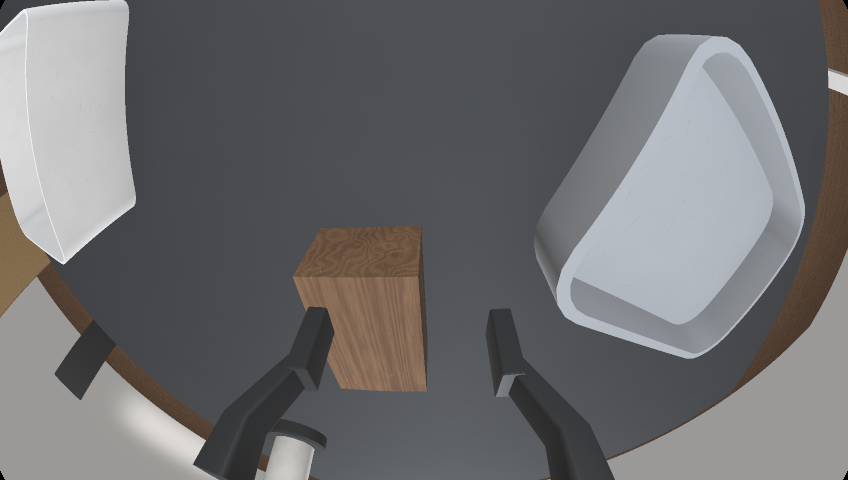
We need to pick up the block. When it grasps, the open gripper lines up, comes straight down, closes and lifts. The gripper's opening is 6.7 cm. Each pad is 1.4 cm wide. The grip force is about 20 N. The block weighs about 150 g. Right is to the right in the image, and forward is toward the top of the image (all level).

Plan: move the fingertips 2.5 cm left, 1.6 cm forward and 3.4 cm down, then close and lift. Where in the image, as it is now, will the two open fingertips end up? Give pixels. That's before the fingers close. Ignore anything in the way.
[297, 245] and [429, 245]

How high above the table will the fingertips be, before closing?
2.3 cm

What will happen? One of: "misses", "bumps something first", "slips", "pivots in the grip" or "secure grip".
secure grip

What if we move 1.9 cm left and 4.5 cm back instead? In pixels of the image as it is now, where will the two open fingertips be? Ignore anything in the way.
[316, 372] and [438, 378]

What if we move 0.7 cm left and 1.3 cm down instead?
[324, 299] and [467, 301]

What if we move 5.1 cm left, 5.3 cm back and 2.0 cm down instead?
[282, 347] and [383, 355]

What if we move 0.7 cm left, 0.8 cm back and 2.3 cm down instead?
[333, 298] and [465, 300]
